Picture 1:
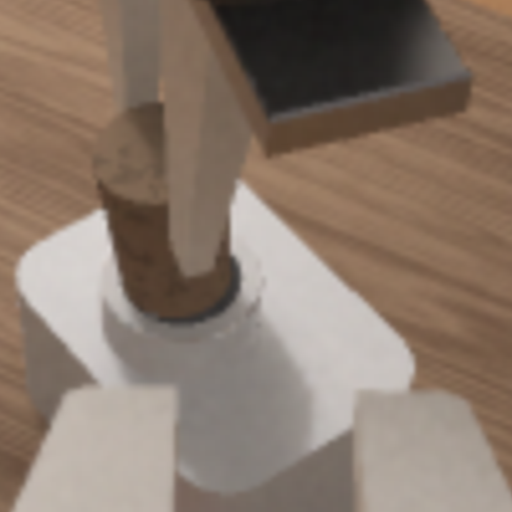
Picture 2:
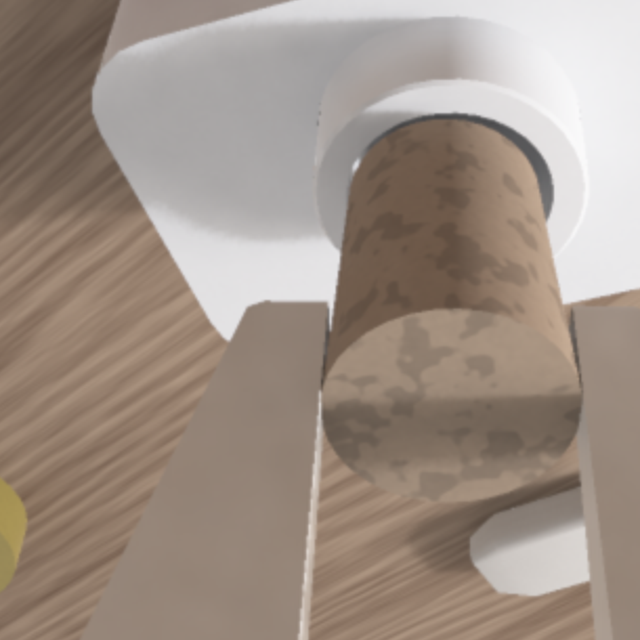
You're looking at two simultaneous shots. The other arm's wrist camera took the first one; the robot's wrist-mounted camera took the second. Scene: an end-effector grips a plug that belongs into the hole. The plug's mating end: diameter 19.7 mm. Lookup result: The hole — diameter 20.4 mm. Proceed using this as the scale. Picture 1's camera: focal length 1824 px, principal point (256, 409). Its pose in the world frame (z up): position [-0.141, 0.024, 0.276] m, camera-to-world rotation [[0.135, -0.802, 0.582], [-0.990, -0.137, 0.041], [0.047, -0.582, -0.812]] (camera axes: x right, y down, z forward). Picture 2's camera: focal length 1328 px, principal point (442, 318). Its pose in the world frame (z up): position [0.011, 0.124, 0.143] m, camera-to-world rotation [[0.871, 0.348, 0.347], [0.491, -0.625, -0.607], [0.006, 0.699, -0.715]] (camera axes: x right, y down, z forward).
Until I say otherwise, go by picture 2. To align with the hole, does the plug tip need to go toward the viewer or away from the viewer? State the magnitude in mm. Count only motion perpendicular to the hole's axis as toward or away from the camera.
1 mm away
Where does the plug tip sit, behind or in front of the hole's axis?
In front
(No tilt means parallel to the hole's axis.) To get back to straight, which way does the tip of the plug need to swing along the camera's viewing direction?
Toward the camera
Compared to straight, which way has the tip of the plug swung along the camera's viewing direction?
Away from the camera
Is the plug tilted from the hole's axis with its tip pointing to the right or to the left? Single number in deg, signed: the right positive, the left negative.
-1
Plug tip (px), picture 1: (176, 273)
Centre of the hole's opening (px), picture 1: (181, 277)
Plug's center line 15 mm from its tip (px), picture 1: (168, 214)
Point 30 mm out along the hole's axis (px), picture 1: (183, 152)
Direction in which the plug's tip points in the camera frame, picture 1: [0.05, 0.56, 0.83]
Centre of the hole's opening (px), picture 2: (450, 197)
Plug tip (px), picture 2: (444, 202)
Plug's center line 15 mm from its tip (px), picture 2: (447, 297)
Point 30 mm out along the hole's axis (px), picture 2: (454, 428)
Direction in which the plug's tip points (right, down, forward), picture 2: [-0.02, -0.63, 0.78]
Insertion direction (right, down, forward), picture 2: [-0.01, -0.70, 0.71]
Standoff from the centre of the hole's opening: 2 mm
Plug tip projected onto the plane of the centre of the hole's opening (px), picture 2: (444, 188)
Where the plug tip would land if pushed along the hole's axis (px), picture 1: (175, 281)
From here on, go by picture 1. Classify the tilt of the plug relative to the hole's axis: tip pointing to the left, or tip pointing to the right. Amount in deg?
5° right
